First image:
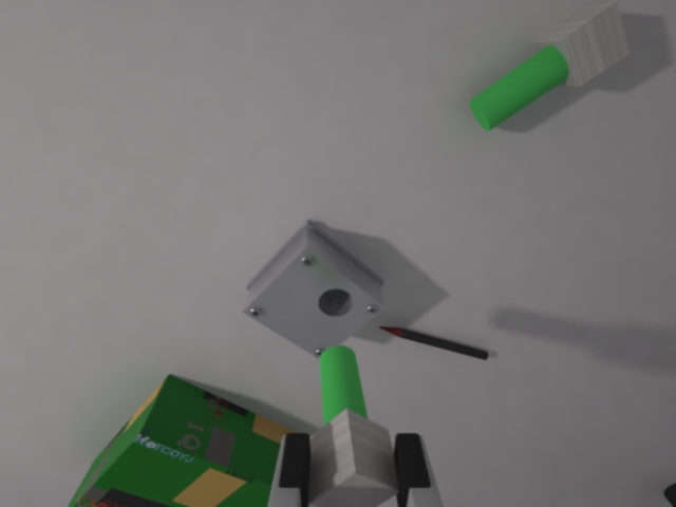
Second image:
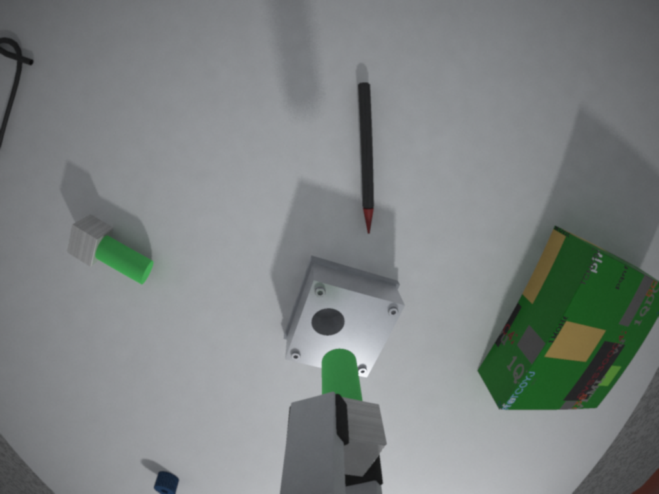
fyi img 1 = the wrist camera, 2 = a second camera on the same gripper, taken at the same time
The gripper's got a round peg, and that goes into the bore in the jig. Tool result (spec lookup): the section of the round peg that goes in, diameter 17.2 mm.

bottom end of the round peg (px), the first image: (337, 359)
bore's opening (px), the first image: (335, 303)
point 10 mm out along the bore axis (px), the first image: (336, 314)
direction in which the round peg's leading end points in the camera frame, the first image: [-0.10, -0.49, 0.87]
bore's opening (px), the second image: (328, 322)
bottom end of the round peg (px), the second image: (339, 362)
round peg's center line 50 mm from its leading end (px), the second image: (345, 441)
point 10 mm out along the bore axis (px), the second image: (328, 332)
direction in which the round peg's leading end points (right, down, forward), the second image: [-0.01, -0.33, 0.94]
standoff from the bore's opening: 37 mm
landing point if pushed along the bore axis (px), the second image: (334, 320)
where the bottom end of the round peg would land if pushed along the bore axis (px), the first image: (335, 308)
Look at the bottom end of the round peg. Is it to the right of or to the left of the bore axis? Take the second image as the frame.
right
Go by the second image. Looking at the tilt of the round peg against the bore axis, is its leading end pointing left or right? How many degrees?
right, 1.2 degrees
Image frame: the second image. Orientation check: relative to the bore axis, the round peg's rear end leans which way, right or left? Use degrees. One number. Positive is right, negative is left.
-1.2
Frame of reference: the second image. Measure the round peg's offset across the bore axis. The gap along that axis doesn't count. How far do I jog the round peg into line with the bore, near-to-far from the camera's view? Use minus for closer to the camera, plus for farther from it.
+1 mm
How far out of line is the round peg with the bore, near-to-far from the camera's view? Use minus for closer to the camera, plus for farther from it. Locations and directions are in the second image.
-1 mm
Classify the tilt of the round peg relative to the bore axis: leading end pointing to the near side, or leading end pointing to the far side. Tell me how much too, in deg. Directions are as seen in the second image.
far side, 3.4 degrees
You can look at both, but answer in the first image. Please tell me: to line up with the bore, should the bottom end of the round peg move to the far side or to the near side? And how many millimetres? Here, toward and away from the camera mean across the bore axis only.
near side, 4 mm
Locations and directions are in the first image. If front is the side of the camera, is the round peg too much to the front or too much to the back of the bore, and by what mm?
Too much to the back, 4 mm.
